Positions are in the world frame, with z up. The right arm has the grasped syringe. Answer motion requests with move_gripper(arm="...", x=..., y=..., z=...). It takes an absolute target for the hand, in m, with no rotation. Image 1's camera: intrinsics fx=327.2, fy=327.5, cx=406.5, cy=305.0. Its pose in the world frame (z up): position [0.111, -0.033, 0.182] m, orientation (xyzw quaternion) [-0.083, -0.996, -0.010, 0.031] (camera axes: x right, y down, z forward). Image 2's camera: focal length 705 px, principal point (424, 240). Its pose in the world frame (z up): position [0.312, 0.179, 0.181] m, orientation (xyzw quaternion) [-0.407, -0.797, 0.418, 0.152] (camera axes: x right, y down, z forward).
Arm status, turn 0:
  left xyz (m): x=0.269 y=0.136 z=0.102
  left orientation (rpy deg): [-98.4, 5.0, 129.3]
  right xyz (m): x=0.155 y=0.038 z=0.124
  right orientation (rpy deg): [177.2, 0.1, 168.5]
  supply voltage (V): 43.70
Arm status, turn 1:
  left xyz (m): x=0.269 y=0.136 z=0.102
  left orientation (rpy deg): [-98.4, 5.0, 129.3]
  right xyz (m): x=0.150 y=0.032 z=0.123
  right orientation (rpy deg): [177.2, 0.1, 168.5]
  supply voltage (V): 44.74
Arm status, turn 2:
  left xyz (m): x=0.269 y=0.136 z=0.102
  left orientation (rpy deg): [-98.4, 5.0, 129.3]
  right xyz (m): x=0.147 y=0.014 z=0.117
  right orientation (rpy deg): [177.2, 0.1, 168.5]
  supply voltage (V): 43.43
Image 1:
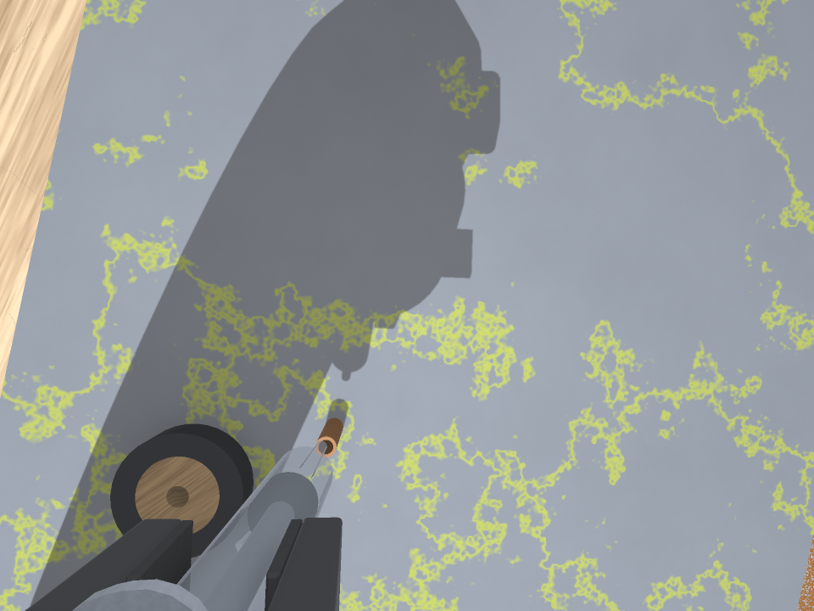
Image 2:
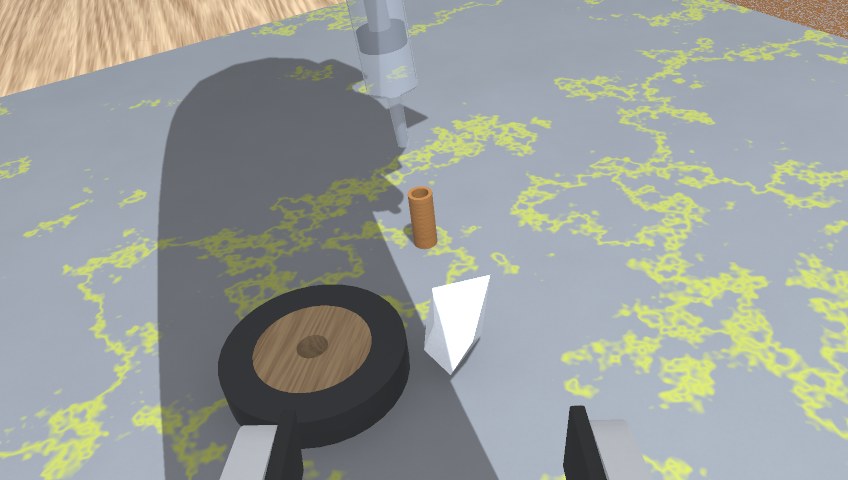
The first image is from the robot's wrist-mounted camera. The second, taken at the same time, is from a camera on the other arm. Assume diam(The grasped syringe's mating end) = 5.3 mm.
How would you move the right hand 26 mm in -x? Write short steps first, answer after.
Now at x=0.147 y=0.014 z=0.117
Move by x=-0.026 y=0.000 z=0.000
x: 0.147 - 0.026 = 0.121
y: 0.014 + 0.000 = 0.014
z: 0.117 + 0.000 = 0.117
So: move_gripper(arm="right", x=0.121, y=0.014, z=0.117)
